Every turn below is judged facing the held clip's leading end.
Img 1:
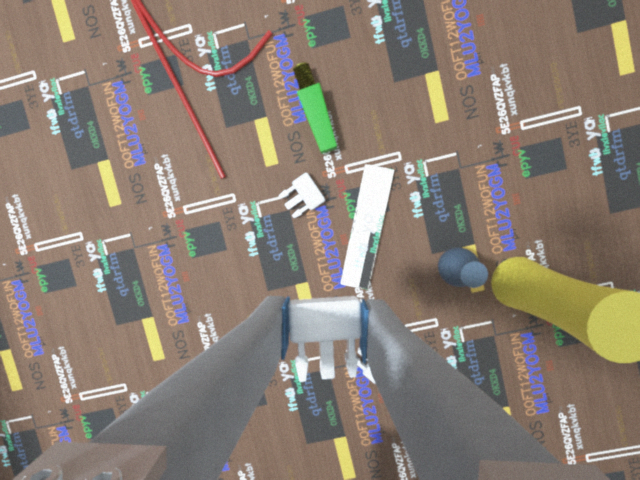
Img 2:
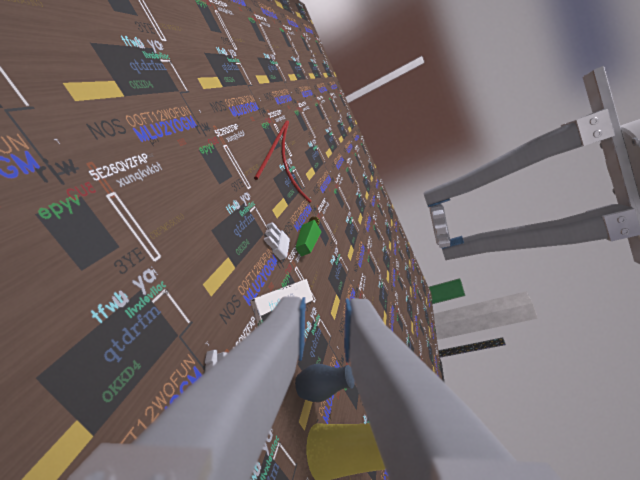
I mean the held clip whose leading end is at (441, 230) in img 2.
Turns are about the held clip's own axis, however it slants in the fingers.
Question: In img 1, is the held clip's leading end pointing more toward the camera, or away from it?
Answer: away

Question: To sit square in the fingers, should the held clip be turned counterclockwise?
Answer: yes

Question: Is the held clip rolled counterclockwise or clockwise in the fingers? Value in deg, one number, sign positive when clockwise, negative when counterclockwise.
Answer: 6
